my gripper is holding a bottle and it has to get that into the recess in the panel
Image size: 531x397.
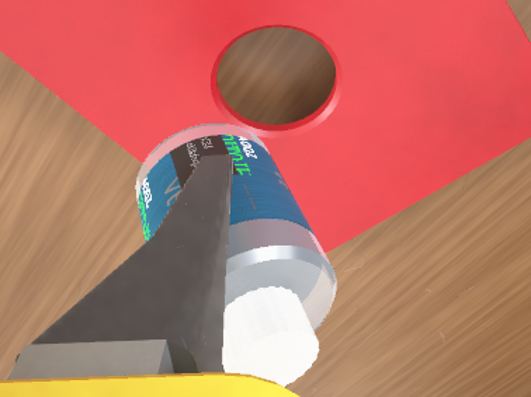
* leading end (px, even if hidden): (205, 177)
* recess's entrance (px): (277, 85)
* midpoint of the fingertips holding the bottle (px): (228, 229)
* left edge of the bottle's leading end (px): (142, 188)
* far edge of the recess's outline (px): (274, 134)
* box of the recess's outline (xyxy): [216, 29, 337, 134]
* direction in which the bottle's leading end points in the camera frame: [-0.36, -0.52, 0.78]
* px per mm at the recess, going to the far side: 2.3
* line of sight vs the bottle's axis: 40°
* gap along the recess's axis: 47 mm
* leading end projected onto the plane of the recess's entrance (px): (213, 96)
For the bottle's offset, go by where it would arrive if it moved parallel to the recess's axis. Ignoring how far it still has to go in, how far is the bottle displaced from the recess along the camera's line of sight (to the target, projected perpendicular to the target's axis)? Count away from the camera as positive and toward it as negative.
+5 mm
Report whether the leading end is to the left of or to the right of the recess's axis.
left
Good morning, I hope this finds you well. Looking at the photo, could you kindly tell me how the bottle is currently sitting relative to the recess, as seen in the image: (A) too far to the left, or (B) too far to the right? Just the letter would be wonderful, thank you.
A
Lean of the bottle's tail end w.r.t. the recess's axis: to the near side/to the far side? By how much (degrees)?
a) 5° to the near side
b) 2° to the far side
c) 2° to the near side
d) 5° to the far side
c
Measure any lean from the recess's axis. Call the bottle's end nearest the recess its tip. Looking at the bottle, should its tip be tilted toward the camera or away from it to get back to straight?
toward
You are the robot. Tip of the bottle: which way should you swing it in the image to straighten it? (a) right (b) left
a
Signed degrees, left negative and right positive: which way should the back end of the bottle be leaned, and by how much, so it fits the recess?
-17°
